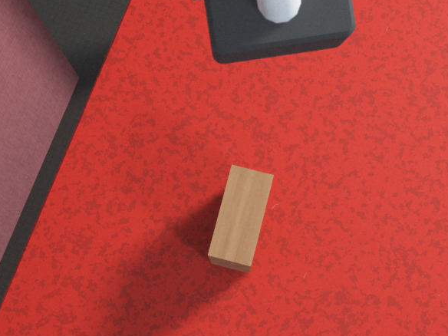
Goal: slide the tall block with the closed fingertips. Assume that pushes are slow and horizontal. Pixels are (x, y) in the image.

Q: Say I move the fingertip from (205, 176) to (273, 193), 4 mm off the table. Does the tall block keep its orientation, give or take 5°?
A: No.
